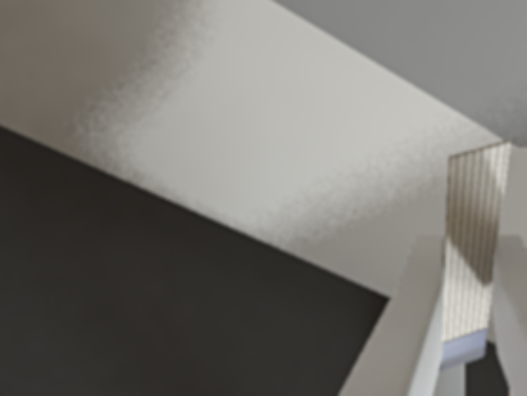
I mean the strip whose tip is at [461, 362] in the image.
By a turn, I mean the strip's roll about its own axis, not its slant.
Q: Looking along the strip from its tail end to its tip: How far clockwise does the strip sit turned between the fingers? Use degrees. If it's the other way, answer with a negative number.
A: -23
